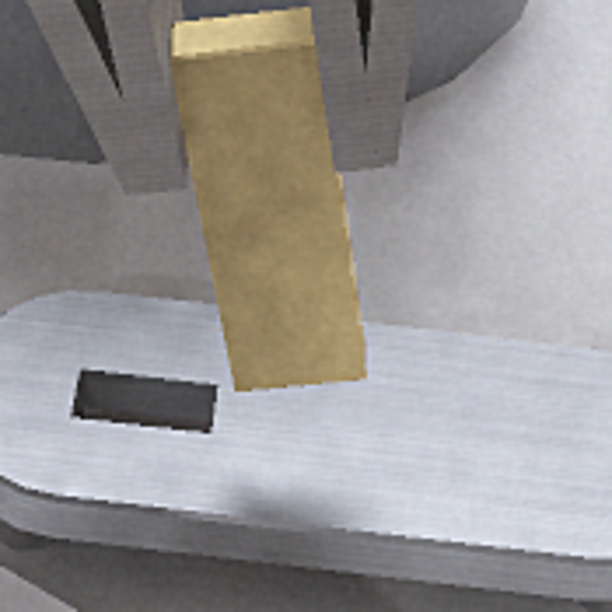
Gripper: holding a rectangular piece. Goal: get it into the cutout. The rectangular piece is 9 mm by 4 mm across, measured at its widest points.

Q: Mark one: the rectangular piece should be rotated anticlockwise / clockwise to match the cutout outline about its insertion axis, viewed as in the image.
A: clockwise
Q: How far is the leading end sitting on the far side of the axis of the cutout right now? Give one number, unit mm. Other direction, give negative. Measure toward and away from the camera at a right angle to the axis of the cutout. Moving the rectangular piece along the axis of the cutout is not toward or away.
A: -4.9
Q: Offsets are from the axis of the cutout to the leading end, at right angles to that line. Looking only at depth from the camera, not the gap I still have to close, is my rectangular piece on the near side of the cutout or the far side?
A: It's on the near side.
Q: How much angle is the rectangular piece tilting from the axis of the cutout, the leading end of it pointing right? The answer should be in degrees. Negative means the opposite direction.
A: 13
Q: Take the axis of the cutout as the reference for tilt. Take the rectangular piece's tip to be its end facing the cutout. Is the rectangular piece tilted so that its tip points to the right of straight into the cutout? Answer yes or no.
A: yes
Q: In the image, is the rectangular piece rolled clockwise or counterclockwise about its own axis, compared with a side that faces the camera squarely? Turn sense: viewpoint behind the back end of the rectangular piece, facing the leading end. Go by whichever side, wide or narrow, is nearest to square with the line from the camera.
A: clockwise
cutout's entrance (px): (145, 400)
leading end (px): (300, 368)
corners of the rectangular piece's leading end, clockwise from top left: (235, 355), (365, 342), (367, 381), (235, 394)
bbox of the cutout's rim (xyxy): [70, 368, 218, 434]
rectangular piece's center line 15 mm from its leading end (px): (271, 195)
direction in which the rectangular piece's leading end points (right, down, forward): [0.14, 0.72, 0.68]
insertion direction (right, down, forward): [-0.08, 0.72, 0.69]
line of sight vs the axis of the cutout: 46°
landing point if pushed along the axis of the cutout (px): (288, 463)
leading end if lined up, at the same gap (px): (151, 305)
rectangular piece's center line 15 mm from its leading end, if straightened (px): (323, 195)
